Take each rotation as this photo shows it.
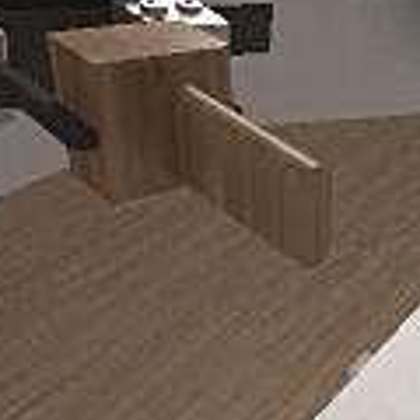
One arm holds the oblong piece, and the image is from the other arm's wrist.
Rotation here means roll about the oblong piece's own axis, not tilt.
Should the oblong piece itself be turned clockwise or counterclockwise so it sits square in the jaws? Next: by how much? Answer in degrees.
4° clockwise
